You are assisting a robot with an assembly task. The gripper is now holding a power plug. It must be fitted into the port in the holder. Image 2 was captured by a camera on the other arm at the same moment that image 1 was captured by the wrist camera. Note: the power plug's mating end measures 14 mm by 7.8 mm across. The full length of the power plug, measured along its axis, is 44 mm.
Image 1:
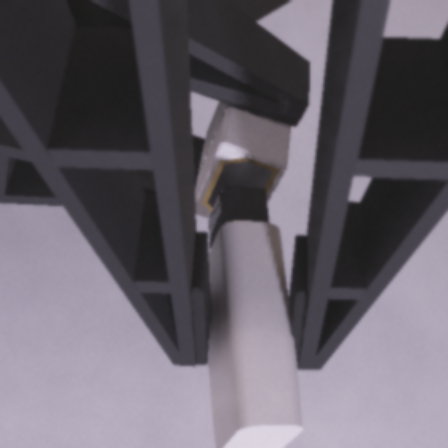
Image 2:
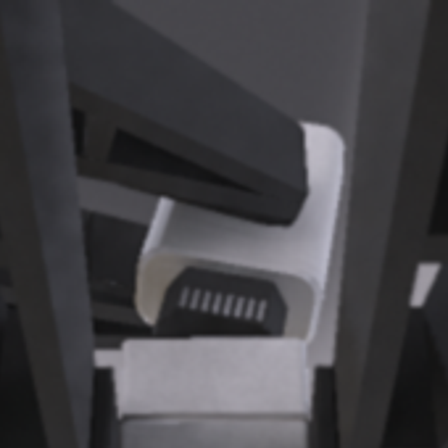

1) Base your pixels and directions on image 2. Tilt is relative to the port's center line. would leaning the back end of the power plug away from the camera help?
no
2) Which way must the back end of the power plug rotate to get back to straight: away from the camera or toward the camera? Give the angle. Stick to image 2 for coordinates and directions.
Toward the camera, 14.8°
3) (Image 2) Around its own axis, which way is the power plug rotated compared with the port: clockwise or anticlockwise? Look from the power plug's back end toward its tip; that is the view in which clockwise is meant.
Anticlockwise
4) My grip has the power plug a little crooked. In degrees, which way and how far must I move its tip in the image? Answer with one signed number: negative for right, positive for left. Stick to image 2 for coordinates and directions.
-8.5°
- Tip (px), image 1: (234, 208)
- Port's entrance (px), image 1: (237, 191)
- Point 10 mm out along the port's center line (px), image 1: (231, 231)
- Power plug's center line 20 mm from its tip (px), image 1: (244, 308)
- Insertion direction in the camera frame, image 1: [0.10, -0.84, 0.53]
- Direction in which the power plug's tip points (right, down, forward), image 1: [-0.09, -0.94, 0.33]
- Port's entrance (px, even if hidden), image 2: (214, 376)
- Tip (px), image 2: (215, 346)
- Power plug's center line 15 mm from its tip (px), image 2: (234, 272)
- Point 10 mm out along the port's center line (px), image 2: (213, 305)
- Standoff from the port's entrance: 4 mm
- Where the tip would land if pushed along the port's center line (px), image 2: (215, 376)
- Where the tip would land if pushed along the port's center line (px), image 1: (236, 192)
